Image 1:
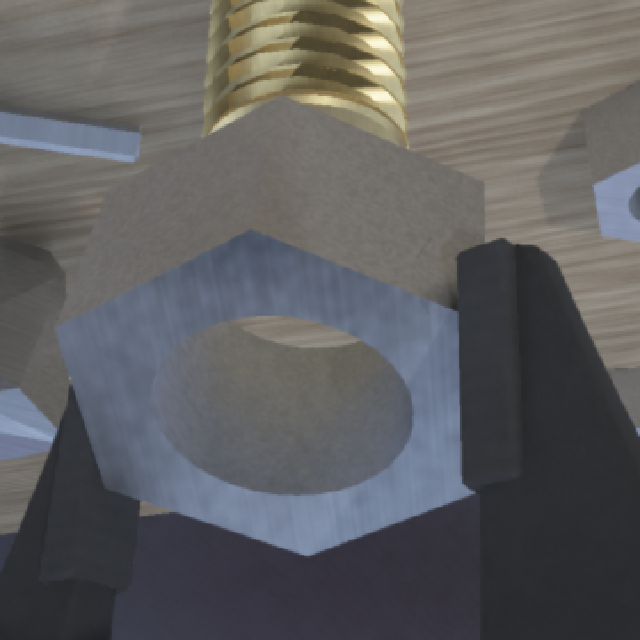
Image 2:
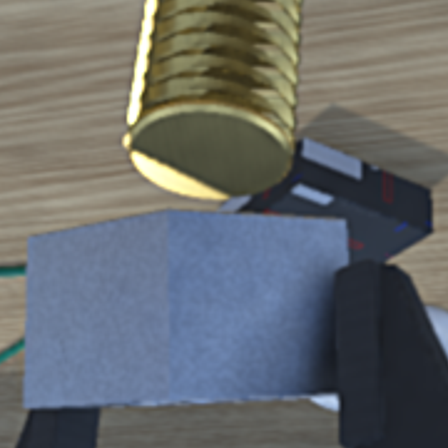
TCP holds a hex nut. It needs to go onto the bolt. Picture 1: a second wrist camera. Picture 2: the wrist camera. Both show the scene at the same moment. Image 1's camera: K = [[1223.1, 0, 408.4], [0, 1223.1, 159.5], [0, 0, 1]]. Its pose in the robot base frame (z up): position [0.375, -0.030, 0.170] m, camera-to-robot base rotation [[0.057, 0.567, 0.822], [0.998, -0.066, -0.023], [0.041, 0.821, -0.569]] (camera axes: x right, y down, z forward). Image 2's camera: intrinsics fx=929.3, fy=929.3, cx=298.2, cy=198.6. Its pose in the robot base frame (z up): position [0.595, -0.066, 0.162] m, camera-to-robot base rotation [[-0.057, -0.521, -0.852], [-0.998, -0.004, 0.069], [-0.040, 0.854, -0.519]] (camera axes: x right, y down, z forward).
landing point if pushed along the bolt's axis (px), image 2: (209, 157)
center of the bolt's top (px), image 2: (210, 158)
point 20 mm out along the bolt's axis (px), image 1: (304, 320)
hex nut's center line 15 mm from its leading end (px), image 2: (202, 358)
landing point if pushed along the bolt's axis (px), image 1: (307, 162)
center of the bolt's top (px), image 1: (306, 161)
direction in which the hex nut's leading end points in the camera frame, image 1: [0.04, -0.60, 0.80]
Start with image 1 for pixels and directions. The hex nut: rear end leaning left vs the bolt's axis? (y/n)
yes
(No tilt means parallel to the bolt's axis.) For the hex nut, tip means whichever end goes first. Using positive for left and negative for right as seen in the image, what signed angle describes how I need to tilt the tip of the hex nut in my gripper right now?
5.9°
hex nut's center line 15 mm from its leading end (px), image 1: (289, 369)
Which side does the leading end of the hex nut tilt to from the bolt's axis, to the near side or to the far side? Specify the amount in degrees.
far side, 18.3 degrees
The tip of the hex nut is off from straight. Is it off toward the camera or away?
away
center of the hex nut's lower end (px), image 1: (306, 266)
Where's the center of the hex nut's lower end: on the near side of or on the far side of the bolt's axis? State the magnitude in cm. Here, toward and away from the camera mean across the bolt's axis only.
0.0 cm
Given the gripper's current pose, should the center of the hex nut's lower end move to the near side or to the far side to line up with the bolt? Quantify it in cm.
0.0 cm
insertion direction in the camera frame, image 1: [-0.04, -0.82, 0.57]
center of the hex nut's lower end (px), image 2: (200, 242)
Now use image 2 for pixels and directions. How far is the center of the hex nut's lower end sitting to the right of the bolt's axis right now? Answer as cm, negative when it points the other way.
0.0
